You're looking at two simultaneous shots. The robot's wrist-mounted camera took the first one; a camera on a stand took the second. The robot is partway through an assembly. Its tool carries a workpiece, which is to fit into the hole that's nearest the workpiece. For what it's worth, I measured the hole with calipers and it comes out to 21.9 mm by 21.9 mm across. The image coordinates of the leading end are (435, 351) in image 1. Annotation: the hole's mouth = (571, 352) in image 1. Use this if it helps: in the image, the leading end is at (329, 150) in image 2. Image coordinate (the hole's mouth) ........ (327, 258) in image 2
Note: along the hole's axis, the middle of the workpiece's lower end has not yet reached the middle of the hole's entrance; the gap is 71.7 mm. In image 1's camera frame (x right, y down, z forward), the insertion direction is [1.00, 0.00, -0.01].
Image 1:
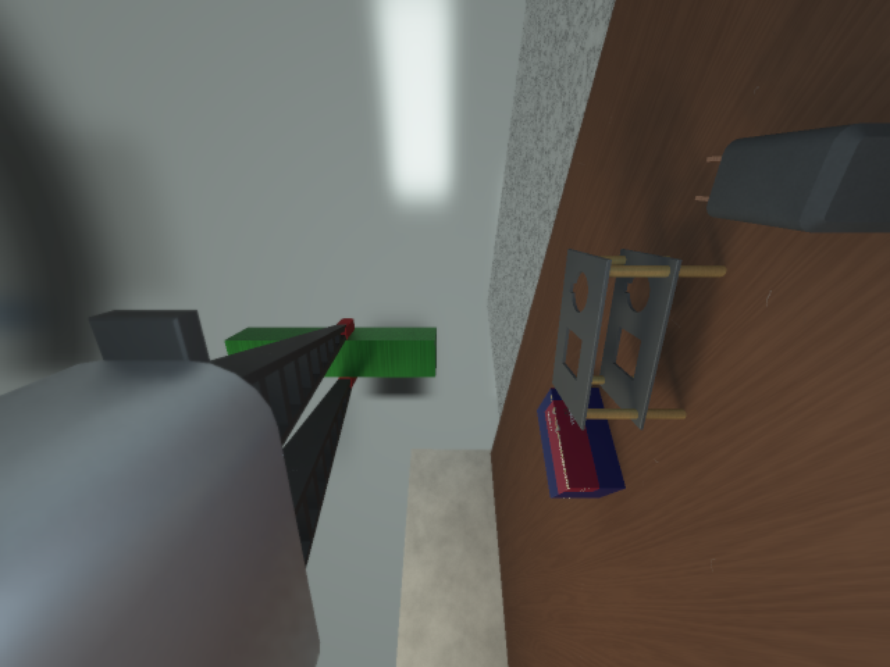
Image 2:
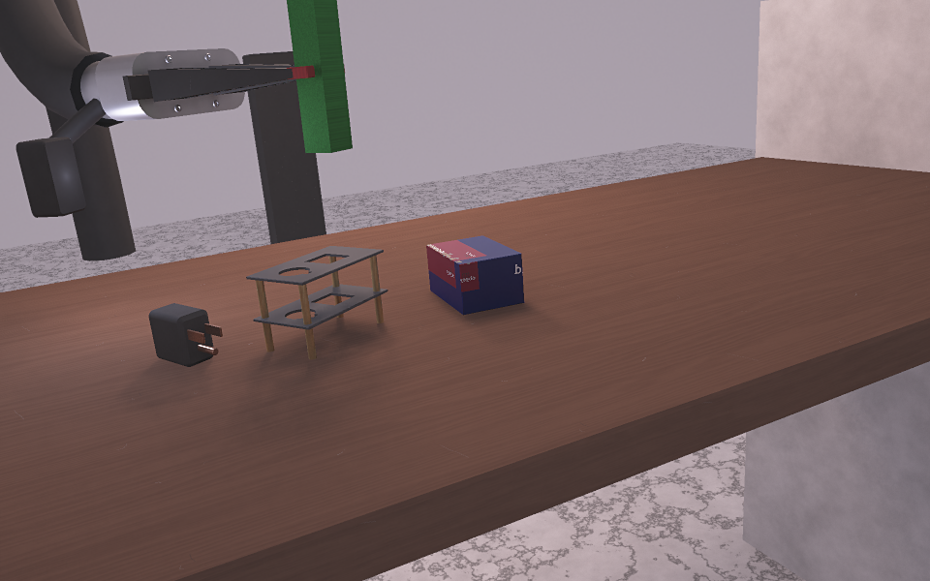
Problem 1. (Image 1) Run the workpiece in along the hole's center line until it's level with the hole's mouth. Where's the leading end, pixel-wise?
(564, 351)
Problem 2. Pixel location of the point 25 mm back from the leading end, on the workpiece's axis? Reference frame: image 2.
(324, 110)
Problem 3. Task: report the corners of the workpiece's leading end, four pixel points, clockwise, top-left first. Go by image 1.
(436, 327), (436, 361), (435, 377), (434, 340)
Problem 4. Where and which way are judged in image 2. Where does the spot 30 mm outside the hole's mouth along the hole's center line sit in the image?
(321, 214)
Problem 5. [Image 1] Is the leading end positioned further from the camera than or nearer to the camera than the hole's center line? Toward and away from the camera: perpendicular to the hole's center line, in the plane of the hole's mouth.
further
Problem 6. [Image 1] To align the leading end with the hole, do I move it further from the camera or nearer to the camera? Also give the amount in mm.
11 mm nearer
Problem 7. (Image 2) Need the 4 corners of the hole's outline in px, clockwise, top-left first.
(304, 261), (325, 253), (350, 255), (329, 263)
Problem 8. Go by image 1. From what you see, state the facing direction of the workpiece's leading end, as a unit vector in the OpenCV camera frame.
[1.00, 0.00, -0.02]
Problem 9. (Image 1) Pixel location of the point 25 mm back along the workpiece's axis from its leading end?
(391, 351)
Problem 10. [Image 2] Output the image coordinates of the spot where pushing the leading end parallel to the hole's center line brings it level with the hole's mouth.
(342, 258)
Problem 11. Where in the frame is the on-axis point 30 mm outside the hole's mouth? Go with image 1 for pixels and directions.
(514, 352)
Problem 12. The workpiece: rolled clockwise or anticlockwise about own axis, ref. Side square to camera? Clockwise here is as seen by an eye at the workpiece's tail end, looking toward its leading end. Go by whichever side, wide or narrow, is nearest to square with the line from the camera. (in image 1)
clockwise
